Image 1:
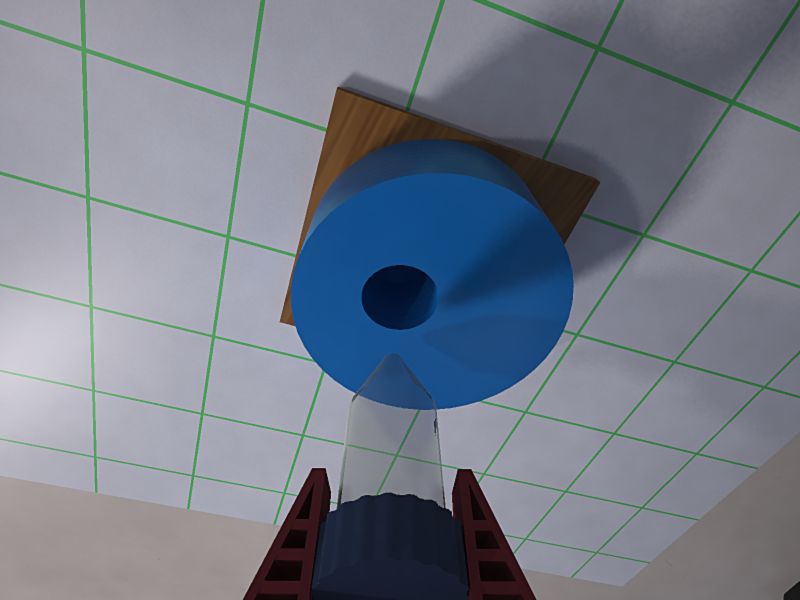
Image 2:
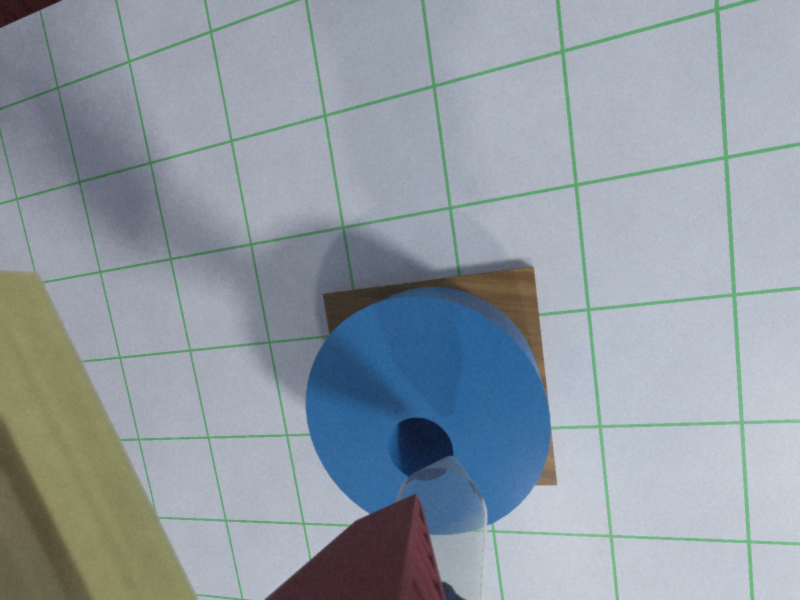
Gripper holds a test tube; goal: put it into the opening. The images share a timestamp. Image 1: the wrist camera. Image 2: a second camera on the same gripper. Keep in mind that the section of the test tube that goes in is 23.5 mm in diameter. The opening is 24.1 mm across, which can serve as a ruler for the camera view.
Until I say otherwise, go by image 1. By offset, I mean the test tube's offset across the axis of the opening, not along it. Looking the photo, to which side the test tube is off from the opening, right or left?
Left
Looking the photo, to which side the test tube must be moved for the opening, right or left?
Right
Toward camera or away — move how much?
13.4 mm toward the camera.
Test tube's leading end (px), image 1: [393, 360]
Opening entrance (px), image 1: [399, 298]
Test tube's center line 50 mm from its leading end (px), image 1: [391, 513]
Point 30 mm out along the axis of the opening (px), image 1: [400, 361]
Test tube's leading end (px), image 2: [451, 464]
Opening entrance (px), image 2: [419, 449]
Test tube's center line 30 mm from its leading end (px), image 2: [435, 535]
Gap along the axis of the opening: 13.8 mm
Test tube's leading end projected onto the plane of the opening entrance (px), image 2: [456, 442]
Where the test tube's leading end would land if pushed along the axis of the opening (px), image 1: [393, 333]
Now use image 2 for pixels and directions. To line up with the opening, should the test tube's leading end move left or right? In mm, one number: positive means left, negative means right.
11.4
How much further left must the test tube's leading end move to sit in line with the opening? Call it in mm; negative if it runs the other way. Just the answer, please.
11.4
